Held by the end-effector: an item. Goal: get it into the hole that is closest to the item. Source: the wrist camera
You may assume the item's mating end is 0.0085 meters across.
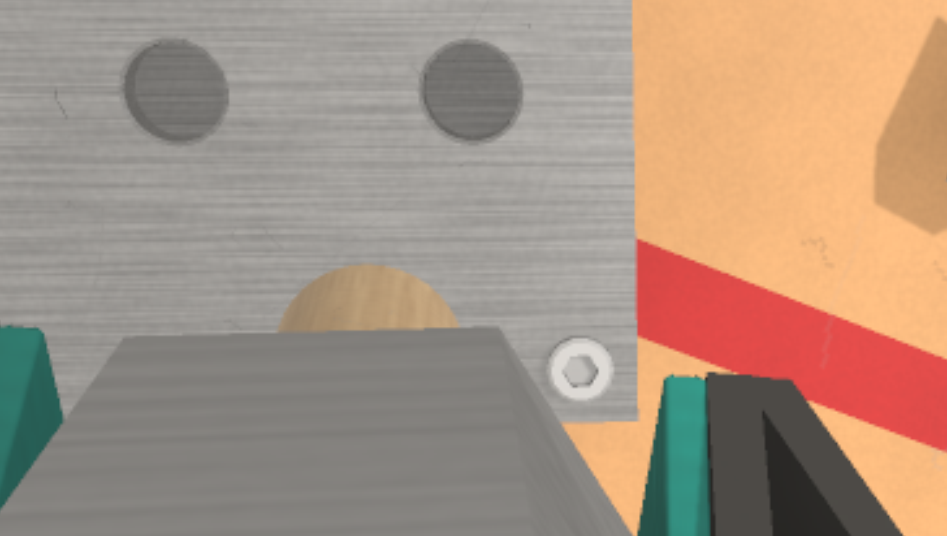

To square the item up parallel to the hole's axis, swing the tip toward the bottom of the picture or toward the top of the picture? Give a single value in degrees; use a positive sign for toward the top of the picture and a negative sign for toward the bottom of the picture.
-2
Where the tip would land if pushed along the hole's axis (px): [447, 157]
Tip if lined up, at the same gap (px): [416, 222]
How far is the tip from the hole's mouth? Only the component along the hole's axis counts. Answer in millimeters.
Hard to tell when looking along the axis: roughly 74 to 92 mm. A side view would settle it.
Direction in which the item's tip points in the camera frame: [-0.18, -0.31, 0.93]
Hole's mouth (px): [471, 92]
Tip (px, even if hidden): [371, 350]
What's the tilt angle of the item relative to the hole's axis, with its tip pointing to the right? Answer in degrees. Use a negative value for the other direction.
-3
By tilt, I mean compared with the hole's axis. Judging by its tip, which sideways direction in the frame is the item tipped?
Left
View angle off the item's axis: 13°
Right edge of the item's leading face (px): [439, 348]
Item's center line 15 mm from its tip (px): [359, 440]
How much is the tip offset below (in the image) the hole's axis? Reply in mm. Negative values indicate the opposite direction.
5.8
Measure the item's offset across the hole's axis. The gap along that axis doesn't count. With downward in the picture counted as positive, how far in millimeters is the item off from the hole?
+5.8 mm
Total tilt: 3°
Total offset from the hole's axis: 6.3 mm
